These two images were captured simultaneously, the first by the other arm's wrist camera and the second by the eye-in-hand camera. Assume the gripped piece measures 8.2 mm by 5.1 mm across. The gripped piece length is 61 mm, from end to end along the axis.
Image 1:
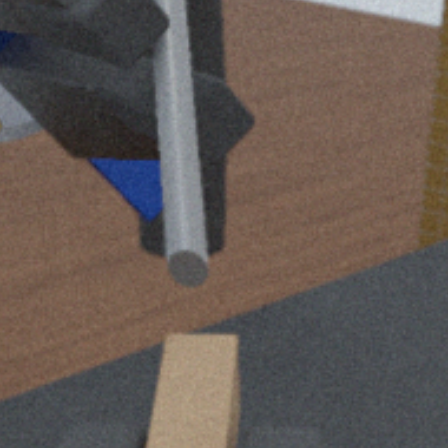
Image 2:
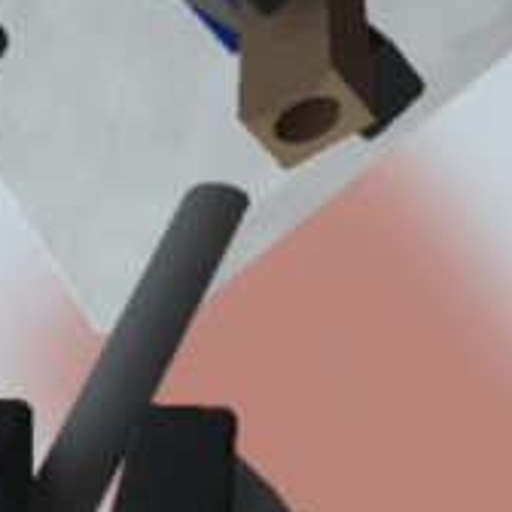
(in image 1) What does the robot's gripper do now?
Tilt the gripped piece's tail end 11° right and 18° away from the camera, pivoting on its tip. Twist it 11° counterclockwise, as seen from its tail end. Shift the gripped piece 4.0 mm right and 9.9 mm away from the camera. Then push it straight in.
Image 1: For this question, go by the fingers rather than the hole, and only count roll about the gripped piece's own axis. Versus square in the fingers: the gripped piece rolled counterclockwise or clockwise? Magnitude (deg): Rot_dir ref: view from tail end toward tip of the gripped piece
Counterclockwise, 27°
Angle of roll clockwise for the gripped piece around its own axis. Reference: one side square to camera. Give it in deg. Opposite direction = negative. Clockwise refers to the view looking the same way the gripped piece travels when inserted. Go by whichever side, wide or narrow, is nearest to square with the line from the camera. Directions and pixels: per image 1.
11
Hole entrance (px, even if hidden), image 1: (204, 371)
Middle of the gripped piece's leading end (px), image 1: (188, 269)
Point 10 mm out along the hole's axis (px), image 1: (210, 326)
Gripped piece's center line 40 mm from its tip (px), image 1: (171, 50)
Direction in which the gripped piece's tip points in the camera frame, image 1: [0.10, 0.86, -0.50]
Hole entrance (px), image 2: (307, 120)
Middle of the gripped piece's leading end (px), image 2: (216, 200)
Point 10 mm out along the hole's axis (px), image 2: (310, 179)
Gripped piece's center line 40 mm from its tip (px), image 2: (66, 492)
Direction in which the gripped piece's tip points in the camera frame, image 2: [0.35, -0.74, 0.57]
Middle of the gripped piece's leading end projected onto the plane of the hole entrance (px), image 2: (217, 151)
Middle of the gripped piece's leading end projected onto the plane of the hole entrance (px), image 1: (182, 305)
